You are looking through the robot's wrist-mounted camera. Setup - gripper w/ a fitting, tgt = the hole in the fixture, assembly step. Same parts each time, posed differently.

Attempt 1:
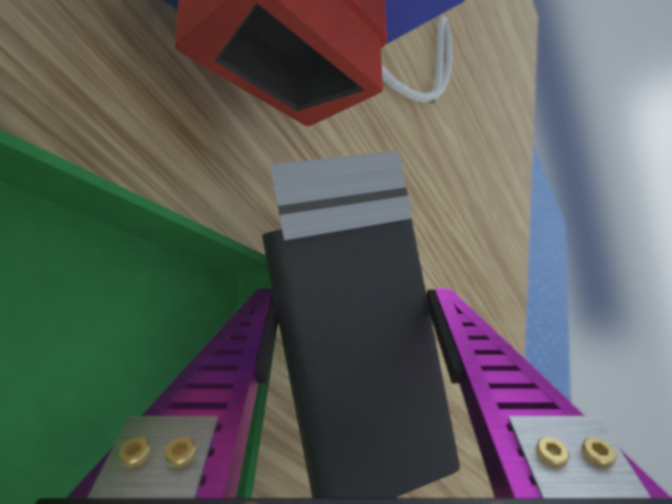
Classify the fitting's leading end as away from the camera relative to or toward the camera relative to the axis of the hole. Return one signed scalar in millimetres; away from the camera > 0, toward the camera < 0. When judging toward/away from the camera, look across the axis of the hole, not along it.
10
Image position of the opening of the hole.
[287, 71]

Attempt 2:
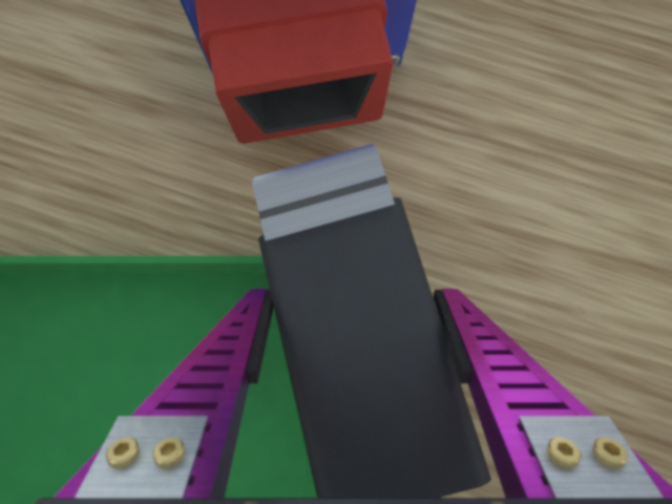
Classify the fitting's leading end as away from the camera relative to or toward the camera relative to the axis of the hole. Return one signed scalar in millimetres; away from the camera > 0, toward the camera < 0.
3
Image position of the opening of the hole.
[308, 107]

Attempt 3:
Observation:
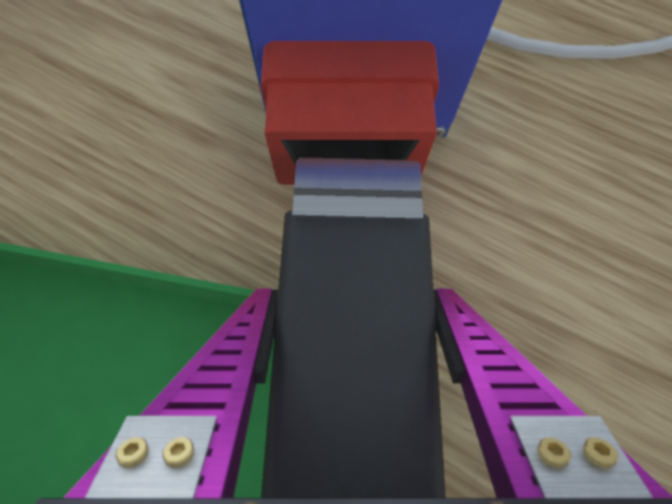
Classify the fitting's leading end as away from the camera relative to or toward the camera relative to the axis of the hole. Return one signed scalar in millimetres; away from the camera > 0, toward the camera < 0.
0
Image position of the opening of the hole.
[349, 160]

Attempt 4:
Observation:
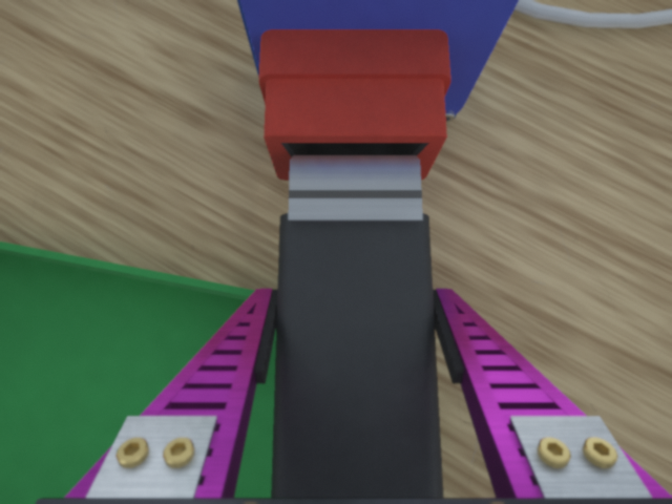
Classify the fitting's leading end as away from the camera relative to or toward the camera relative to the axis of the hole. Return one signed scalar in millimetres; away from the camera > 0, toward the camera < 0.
0
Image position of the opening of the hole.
[353, 160]

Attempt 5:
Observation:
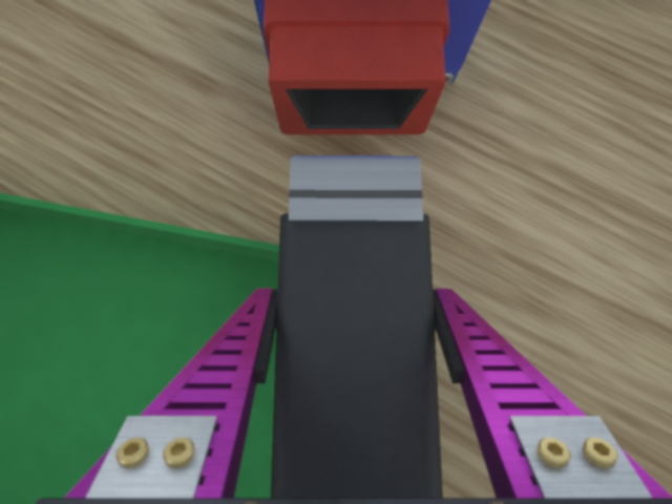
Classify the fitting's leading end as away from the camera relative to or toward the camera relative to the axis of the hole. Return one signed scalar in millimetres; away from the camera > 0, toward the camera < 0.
0
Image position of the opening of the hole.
[354, 110]

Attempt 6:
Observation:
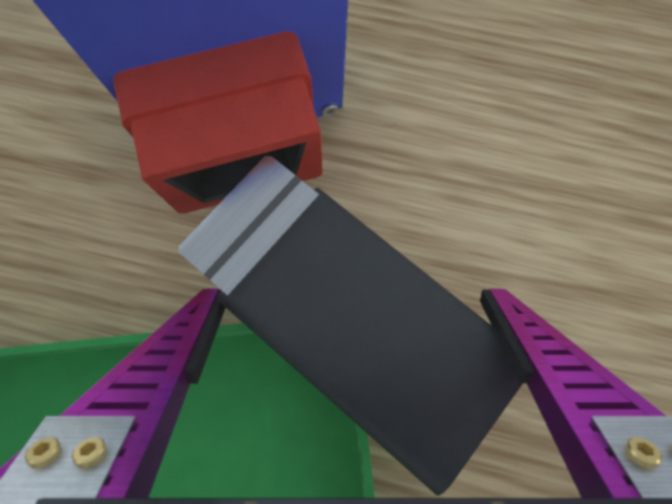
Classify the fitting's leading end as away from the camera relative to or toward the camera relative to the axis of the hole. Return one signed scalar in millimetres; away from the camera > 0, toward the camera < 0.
0
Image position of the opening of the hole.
[243, 177]

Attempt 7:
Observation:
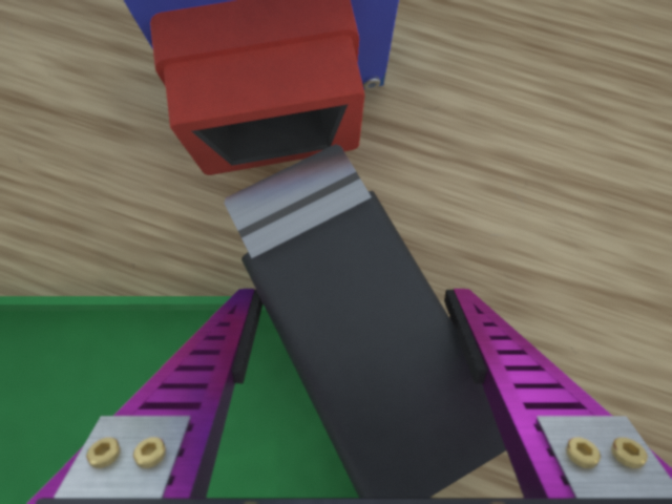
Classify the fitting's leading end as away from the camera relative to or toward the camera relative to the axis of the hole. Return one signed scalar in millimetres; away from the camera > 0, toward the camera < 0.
10
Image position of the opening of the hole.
[276, 139]
